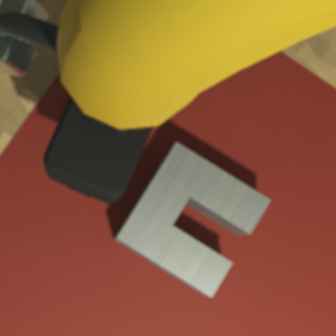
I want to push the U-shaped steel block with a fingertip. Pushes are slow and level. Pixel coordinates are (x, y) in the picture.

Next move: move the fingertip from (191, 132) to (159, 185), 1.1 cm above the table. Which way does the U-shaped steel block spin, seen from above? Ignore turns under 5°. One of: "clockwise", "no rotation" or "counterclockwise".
counterclockwise

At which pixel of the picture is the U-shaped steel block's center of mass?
(185, 218)

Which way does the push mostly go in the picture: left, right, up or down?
down
